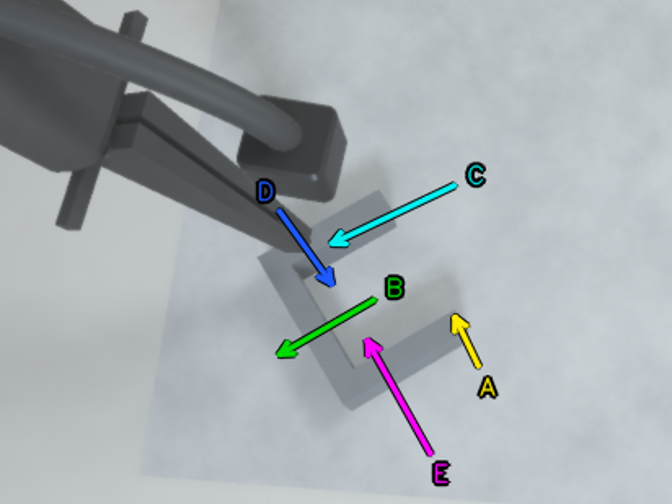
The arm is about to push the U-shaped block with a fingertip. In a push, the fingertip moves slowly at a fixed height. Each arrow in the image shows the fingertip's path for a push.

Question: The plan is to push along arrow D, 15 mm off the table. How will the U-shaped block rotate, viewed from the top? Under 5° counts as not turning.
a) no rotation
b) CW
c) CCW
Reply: a
